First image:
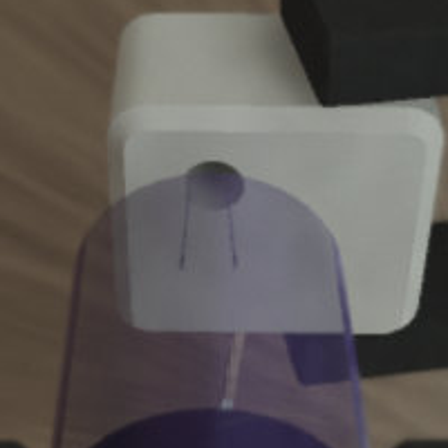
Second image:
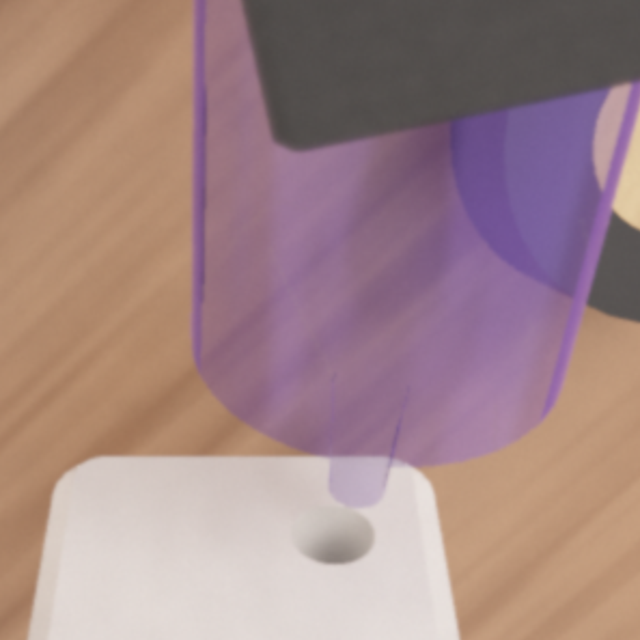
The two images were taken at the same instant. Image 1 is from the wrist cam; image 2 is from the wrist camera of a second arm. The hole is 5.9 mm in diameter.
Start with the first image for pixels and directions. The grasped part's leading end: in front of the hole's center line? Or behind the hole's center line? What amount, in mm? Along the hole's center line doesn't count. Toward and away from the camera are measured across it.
in front, 1 mm

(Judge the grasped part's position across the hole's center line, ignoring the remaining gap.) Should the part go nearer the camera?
No

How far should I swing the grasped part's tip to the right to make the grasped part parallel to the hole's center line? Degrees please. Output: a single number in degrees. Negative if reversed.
1.0

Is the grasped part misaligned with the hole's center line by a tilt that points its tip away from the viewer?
yes

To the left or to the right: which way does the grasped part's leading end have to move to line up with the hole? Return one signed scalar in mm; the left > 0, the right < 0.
0

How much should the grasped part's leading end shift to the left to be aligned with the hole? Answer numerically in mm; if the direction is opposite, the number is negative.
0

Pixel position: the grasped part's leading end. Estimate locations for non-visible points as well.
[208, 200]

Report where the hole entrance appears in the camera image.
[212, 186]

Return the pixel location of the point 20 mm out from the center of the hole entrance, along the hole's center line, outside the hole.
[209, 332]

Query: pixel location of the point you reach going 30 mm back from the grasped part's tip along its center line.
[209, 441]

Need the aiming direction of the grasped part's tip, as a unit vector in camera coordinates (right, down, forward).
[0.02, -0.64, 0.77]

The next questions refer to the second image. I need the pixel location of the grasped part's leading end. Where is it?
[356, 488]

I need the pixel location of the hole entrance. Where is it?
[333, 534]

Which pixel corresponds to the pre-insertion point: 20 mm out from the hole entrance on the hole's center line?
[350, 291]

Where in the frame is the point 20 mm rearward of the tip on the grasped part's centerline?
[392, 231]

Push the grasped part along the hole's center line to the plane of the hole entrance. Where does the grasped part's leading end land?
[352, 530]

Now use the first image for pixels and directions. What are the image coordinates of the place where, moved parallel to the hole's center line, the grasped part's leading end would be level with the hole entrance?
[208, 174]

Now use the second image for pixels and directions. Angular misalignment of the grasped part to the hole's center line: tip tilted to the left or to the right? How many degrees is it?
left, 2.1°
